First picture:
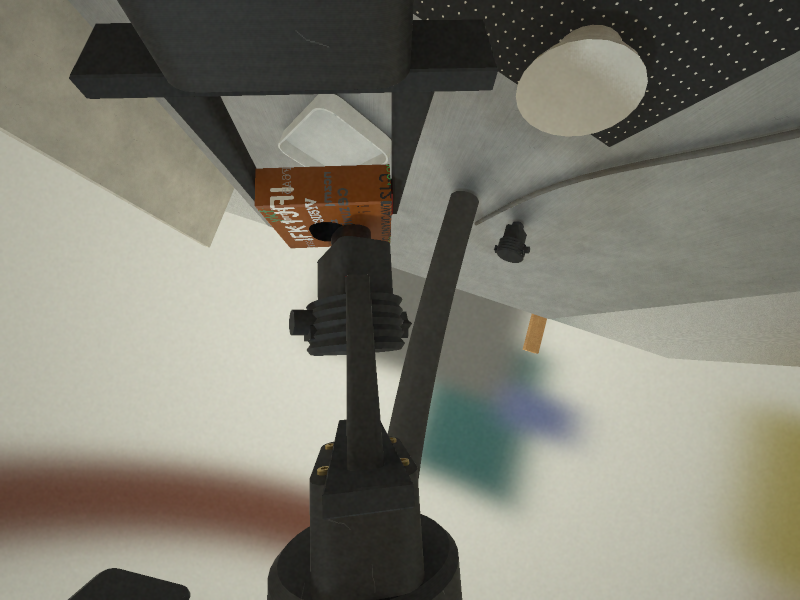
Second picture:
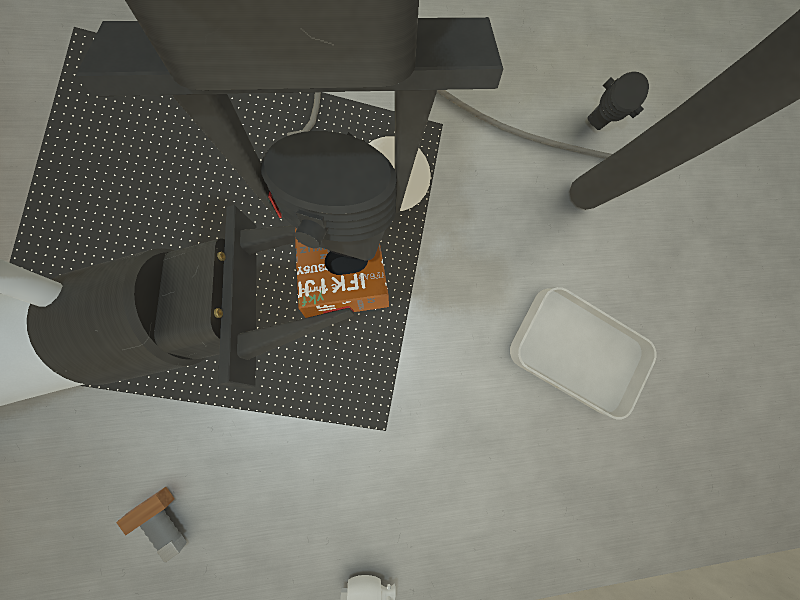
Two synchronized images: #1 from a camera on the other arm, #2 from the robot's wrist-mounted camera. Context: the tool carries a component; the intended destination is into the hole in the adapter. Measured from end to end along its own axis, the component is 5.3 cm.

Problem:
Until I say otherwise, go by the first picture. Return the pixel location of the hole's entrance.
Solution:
[329, 232]
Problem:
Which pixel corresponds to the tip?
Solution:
[350, 233]
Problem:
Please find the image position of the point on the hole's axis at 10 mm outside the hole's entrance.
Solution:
[329, 253]
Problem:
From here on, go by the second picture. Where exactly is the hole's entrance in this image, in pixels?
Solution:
[346, 260]
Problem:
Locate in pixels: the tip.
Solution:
[346, 243]
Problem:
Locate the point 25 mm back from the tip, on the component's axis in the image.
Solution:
[338, 213]
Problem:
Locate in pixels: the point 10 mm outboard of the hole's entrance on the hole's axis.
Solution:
[343, 250]
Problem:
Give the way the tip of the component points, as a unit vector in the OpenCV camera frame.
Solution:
[-0.02, 0.39, 0.92]
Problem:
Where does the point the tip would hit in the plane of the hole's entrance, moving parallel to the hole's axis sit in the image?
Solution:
[346, 244]
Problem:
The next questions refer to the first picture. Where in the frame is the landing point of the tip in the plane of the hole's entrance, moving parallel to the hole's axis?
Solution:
[350, 232]
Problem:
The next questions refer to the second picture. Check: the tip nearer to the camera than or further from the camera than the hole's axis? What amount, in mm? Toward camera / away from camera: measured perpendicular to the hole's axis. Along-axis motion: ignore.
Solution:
9 mm further
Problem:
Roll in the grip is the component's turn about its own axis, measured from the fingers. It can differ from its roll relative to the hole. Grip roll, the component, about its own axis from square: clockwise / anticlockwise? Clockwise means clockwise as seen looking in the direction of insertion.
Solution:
Clockwise
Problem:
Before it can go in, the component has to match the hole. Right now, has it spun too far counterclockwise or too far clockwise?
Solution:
clockwise
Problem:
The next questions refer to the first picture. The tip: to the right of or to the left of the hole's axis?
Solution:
Right
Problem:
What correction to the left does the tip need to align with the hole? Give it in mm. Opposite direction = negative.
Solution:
10
